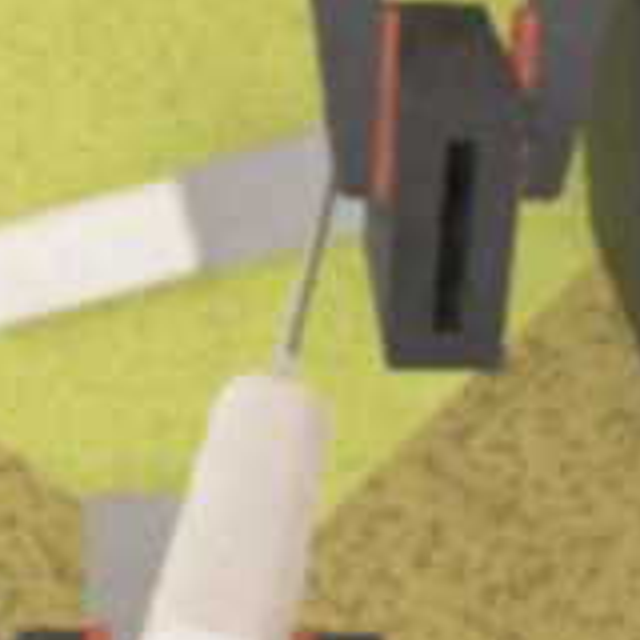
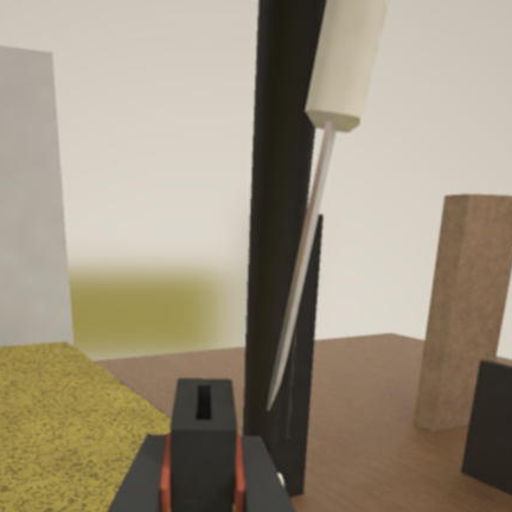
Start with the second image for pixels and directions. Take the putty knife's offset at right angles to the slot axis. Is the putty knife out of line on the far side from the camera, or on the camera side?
On the far side from the camera, 1.7 mm.
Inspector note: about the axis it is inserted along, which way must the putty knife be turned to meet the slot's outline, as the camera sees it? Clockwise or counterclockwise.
counterclockwise
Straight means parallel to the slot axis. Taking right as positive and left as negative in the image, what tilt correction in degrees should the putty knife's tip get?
7°
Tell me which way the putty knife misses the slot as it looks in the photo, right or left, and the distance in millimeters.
Right, 19.7 millimeters
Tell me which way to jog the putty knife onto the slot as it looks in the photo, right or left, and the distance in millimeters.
Left, 19.7 millimeters
